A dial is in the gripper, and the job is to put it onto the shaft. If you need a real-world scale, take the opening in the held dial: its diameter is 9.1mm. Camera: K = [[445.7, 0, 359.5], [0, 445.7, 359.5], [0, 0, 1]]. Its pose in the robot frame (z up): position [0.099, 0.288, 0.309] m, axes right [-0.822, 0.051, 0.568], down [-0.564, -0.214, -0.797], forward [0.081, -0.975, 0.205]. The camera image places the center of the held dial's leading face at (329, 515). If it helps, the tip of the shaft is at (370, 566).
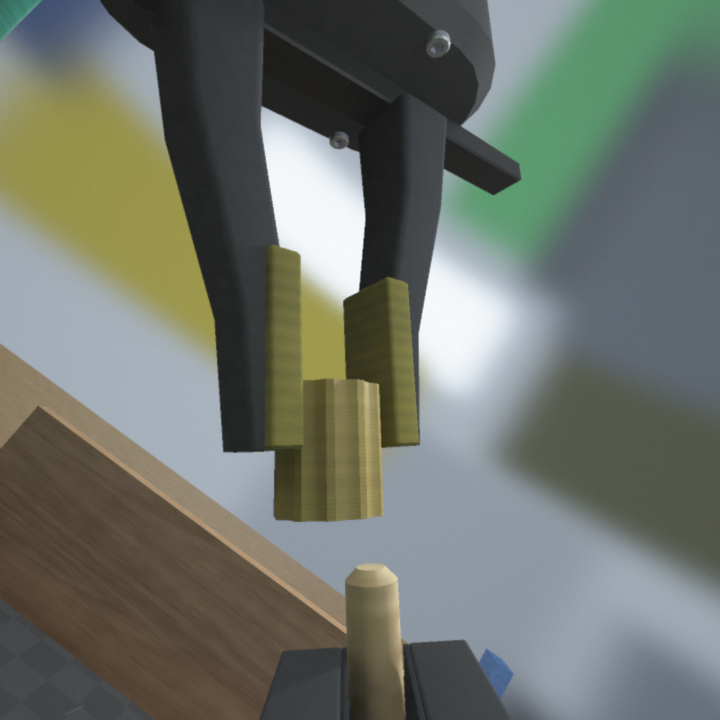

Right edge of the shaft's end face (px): (384, 565)
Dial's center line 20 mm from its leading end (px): (328, 392)
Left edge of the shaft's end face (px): (356, 567)
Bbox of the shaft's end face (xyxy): [356, 563, 384, 570]
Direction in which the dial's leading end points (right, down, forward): [0.03, 0.97, -0.24]
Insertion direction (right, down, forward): [0.04, 0.98, -0.21]
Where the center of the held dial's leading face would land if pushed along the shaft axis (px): (331, 577)

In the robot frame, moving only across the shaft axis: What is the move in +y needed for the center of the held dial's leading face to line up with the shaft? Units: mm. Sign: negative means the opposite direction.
-5.3

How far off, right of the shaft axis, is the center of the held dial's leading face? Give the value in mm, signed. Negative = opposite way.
-6.5

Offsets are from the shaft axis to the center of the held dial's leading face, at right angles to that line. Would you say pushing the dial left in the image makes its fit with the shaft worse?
Yes

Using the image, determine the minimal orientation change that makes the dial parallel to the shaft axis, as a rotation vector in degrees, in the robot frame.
[-1, 1, 1]

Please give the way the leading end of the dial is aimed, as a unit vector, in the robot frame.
[-0.59, 0.02, -0.81]

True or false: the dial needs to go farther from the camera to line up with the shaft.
True

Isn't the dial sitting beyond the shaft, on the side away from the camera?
No

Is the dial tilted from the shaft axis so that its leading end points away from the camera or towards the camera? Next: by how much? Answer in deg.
Towards, 1°

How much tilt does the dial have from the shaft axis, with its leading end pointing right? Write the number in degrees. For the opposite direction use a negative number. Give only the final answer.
-1

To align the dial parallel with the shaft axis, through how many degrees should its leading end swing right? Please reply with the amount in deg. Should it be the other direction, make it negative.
1
